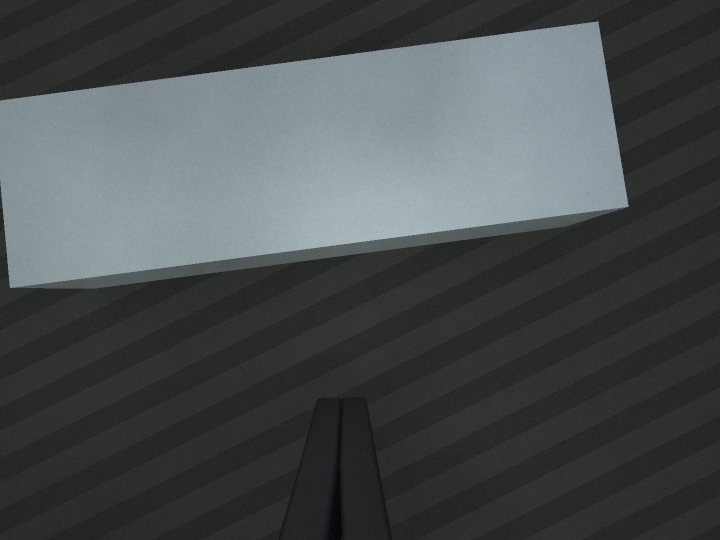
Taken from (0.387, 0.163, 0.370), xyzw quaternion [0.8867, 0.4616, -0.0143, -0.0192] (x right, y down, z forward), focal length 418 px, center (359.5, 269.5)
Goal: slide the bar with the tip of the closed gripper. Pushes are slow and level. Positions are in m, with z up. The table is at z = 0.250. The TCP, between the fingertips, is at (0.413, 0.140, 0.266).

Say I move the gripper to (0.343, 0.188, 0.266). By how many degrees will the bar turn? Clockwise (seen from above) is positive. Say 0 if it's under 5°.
-25

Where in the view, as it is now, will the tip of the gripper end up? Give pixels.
(343, 92)

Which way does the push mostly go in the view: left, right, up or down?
up

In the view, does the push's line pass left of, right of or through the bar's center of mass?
Right of it

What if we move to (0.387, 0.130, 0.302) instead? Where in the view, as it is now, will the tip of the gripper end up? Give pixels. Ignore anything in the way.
(191, 408)

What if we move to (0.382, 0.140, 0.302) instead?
(222, 347)
